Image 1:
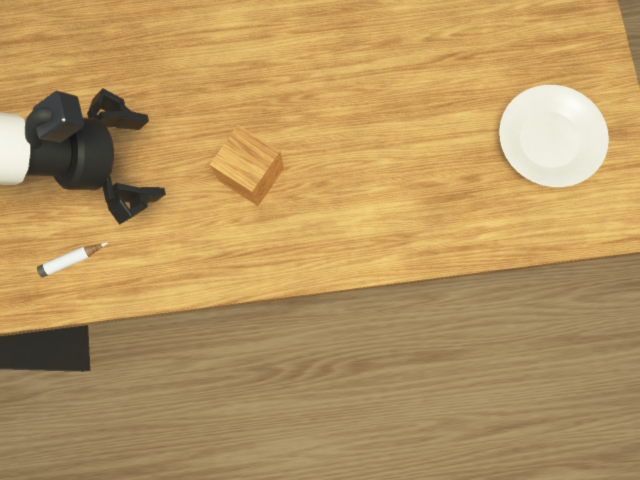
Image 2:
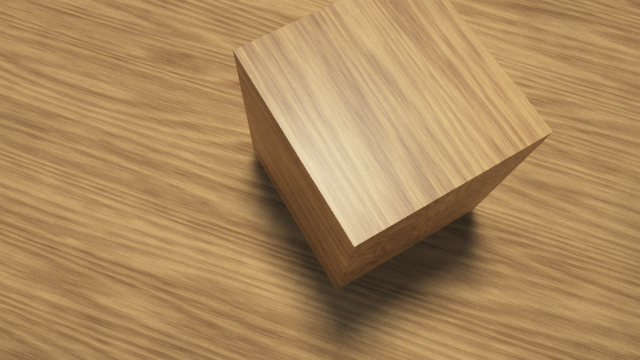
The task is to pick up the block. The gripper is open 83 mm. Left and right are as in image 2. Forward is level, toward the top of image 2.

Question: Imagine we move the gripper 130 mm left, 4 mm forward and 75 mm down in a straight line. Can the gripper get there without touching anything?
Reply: No.
